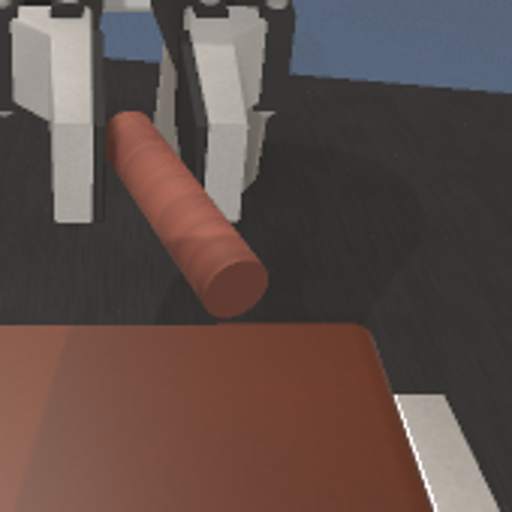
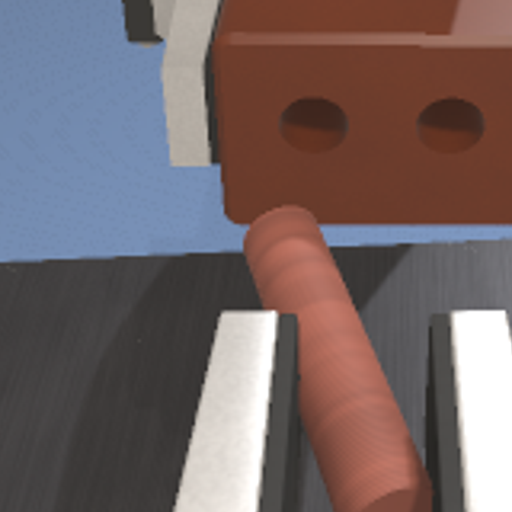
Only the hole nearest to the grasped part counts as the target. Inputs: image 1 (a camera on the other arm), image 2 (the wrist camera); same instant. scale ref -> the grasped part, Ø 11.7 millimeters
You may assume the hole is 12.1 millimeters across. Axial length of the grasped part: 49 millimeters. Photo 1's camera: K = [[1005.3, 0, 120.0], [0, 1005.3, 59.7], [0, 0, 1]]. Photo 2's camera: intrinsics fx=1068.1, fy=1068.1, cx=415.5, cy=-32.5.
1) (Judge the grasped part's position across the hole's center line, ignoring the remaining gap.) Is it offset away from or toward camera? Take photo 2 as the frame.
Away
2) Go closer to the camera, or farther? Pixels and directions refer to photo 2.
Closer.
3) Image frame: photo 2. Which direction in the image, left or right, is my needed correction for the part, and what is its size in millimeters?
Right, 3.5 mm
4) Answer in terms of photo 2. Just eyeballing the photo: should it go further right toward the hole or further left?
It should go further right.
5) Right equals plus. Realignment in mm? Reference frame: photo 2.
3.5 mm
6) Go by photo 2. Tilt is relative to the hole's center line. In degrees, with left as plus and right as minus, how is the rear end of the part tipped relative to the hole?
-19°
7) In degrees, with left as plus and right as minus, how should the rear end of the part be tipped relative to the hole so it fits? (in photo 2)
+19°
